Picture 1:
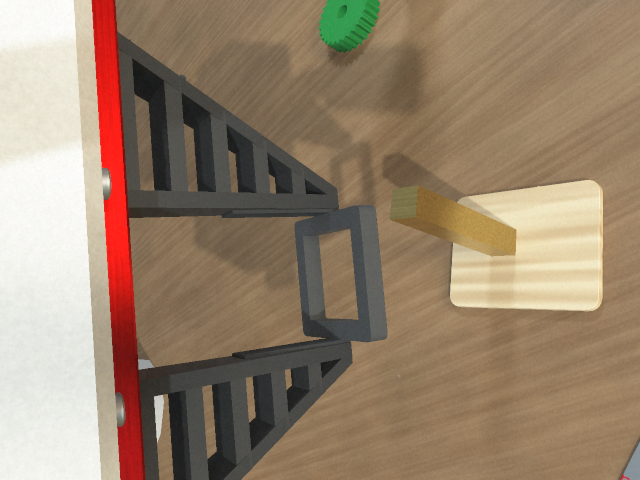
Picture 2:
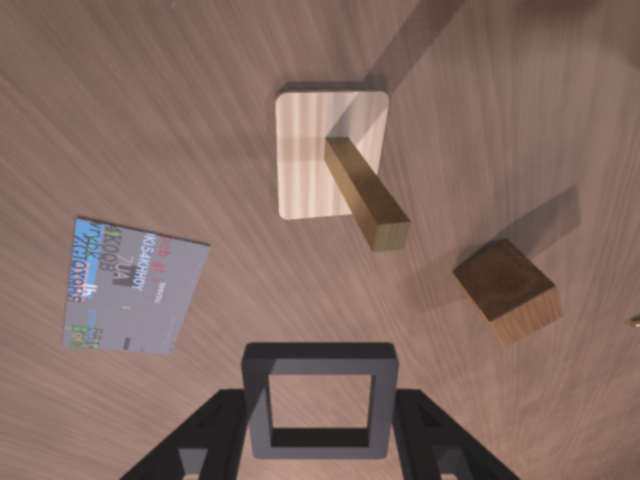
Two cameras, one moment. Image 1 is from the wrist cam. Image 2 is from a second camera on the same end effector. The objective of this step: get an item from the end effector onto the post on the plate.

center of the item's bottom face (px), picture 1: [345, 274]
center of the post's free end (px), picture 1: [403, 202]
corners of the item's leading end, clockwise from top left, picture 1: [309, 221], [376, 204], [389, 339], [319, 333]
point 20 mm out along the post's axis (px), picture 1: [359, 184]
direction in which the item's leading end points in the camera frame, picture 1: [0.85, -0.04, 0.52]
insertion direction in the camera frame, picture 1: [0.72, 0.20, 0.67]
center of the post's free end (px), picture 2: [391, 237]
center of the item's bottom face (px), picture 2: [320, 394]
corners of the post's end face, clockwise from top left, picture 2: [377, 224], [411, 221], [404, 249], [372, 252]
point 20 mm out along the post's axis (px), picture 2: [423, 288]
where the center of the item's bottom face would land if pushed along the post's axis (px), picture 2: [293, 279]
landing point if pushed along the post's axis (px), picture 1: [430, 294]

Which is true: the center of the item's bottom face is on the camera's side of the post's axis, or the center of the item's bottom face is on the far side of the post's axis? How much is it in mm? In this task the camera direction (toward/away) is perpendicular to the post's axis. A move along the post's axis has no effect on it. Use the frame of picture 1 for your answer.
camera's side, 19.8 mm

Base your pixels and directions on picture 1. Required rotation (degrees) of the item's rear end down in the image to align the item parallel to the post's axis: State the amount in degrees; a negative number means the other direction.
-16

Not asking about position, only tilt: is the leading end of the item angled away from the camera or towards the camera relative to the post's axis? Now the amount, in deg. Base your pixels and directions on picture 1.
towards, 8 deg

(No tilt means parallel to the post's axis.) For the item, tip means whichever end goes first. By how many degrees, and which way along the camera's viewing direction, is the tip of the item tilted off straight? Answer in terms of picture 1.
8° toward the camera
